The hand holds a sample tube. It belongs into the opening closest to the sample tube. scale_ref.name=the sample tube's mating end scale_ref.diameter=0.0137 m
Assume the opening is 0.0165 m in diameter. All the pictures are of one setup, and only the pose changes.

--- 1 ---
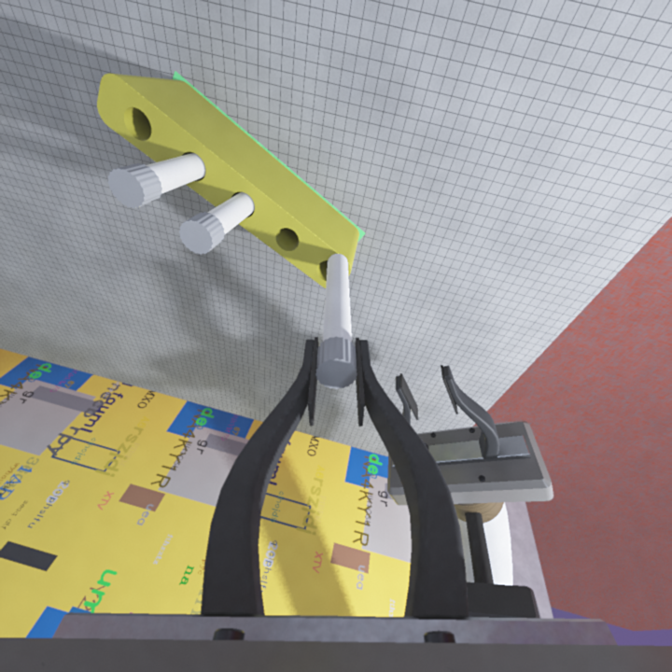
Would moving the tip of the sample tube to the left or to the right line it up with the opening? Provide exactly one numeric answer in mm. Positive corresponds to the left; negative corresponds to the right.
4.4

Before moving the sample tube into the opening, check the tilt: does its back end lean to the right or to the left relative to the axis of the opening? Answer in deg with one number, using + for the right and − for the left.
7

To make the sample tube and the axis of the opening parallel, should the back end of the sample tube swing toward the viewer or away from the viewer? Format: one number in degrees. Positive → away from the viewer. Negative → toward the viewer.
3

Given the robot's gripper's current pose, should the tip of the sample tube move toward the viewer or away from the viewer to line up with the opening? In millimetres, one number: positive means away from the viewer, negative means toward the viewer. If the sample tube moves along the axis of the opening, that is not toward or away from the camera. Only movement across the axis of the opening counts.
10.4

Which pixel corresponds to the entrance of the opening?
(328, 271)

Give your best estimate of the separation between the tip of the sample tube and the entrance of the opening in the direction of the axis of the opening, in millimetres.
3.1

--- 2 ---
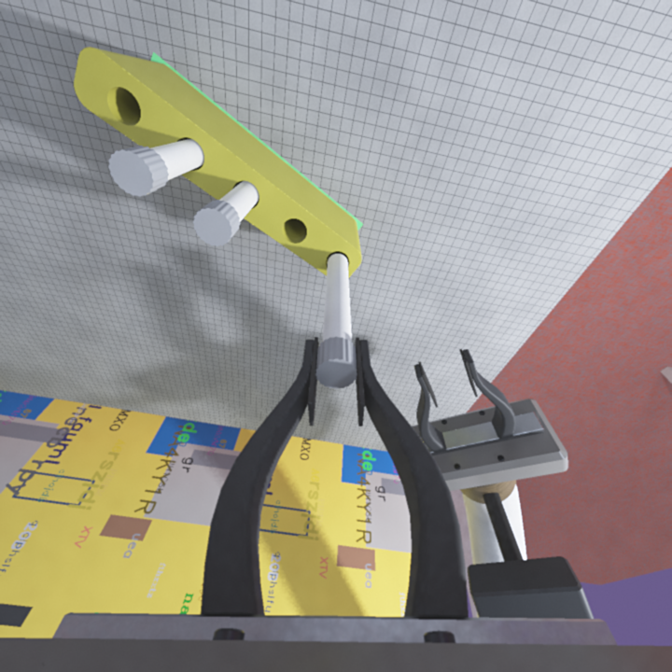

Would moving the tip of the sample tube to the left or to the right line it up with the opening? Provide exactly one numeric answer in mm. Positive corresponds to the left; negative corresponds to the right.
0.0

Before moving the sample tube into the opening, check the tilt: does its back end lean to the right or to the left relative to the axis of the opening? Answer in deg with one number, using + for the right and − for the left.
0

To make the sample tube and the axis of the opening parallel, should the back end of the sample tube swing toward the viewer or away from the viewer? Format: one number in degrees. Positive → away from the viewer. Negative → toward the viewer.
0

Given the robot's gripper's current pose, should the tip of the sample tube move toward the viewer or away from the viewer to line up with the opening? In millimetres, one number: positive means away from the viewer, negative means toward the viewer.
0.0

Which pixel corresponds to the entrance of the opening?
(337, 262)

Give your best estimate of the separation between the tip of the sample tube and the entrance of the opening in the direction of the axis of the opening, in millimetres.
0.1

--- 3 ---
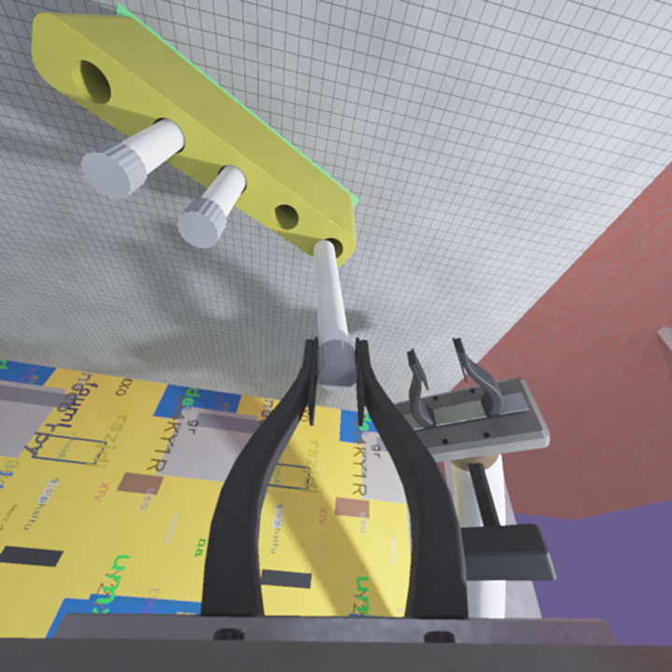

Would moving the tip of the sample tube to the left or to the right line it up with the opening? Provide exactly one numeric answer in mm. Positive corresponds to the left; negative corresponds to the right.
-5.1

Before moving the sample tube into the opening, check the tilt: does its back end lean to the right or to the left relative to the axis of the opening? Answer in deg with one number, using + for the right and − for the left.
5

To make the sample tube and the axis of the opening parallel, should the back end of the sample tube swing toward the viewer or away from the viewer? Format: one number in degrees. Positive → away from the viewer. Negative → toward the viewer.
2

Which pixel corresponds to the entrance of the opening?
(331, 248)

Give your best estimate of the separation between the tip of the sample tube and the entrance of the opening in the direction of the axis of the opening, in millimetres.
0.7

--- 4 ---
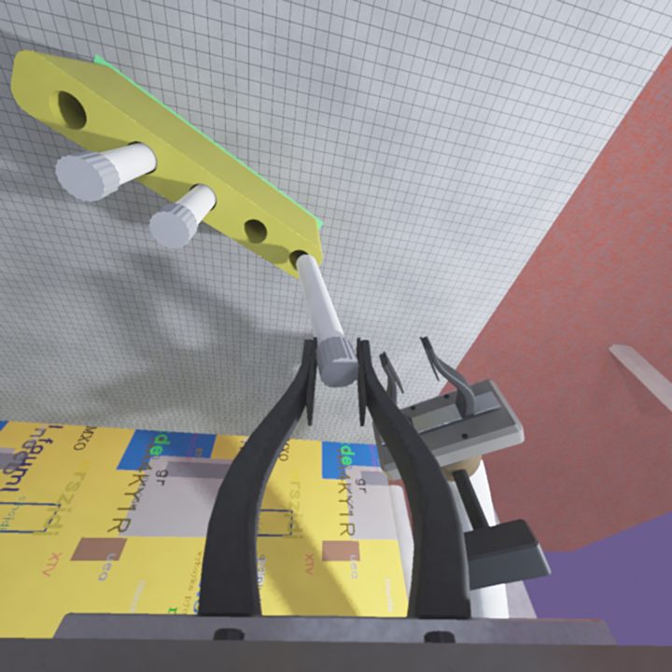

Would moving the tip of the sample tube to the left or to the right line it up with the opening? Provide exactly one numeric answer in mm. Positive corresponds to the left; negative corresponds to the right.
4.6

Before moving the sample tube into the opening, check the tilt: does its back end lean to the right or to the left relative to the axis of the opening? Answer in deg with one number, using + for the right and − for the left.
6

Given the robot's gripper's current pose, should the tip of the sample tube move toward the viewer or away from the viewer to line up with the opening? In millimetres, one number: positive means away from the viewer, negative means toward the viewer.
1.9

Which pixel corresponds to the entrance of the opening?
(299, 260)

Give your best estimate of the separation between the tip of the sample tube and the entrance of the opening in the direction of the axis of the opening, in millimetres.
9.4

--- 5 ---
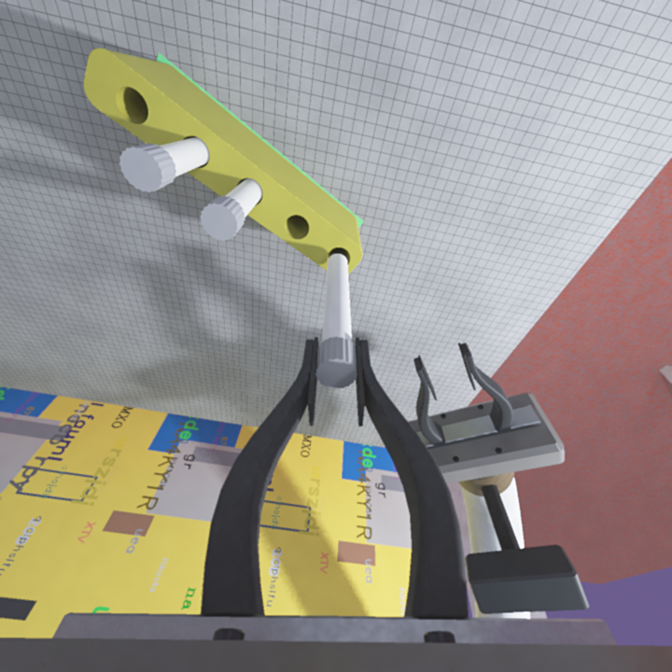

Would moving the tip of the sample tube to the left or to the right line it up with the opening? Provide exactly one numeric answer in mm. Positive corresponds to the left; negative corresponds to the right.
-1.0

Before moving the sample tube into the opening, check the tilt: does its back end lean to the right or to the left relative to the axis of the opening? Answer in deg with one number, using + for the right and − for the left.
0

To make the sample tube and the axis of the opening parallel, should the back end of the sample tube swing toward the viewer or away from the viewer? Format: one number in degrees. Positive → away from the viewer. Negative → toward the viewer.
0

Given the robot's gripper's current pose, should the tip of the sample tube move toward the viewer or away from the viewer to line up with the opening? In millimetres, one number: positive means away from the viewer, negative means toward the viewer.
-0.3

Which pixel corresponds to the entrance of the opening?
(338, 258)

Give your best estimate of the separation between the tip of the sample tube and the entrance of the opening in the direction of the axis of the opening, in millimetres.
6.6

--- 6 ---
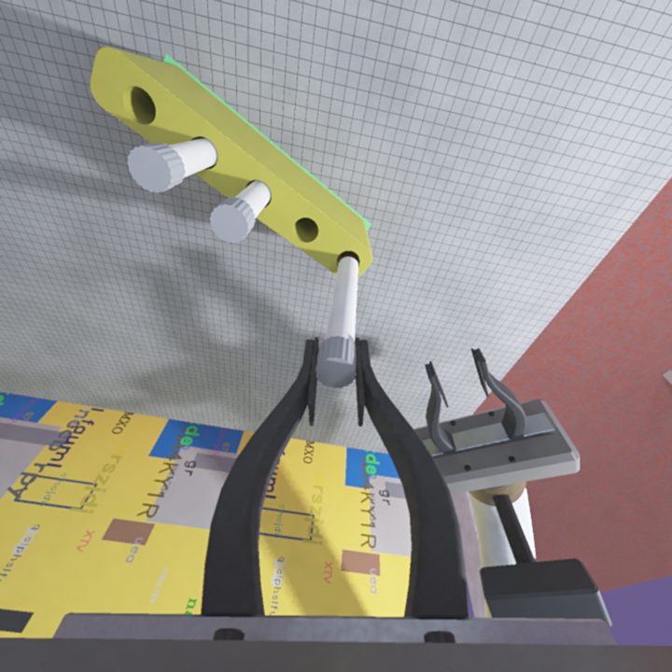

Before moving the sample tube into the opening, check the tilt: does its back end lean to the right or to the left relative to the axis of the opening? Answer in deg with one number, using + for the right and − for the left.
-4

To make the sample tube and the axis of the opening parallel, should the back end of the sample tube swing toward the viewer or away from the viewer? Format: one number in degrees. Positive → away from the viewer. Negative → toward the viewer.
1

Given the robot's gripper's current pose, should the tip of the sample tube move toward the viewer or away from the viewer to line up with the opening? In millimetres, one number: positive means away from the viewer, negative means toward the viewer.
-2.6

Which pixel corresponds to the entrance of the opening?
(348, 261)

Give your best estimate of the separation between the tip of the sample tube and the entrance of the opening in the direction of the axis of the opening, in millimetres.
0.6

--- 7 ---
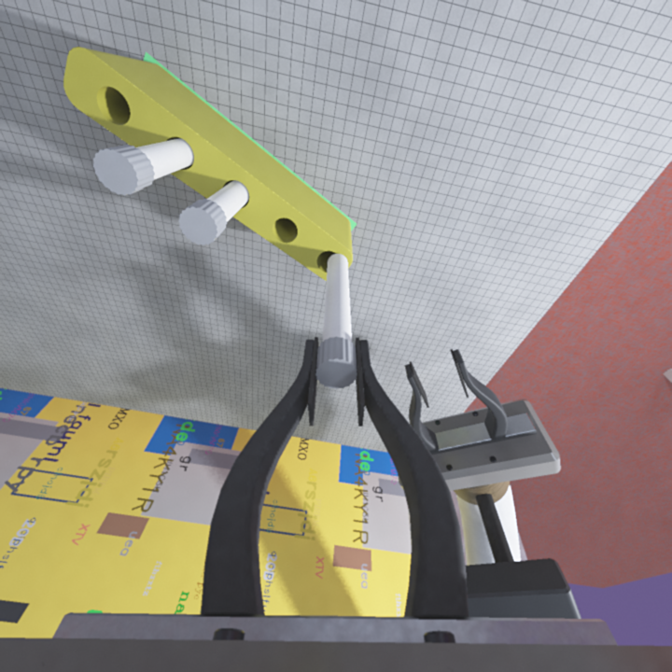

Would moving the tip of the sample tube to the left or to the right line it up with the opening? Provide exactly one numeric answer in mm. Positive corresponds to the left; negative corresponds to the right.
6.3

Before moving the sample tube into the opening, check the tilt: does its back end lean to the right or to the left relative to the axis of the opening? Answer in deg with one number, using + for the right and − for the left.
1

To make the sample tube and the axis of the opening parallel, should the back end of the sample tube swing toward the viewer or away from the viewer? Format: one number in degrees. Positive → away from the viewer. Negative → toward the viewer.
0

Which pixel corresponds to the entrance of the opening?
(328, 262)

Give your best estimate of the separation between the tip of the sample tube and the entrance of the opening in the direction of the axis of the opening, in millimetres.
0.2
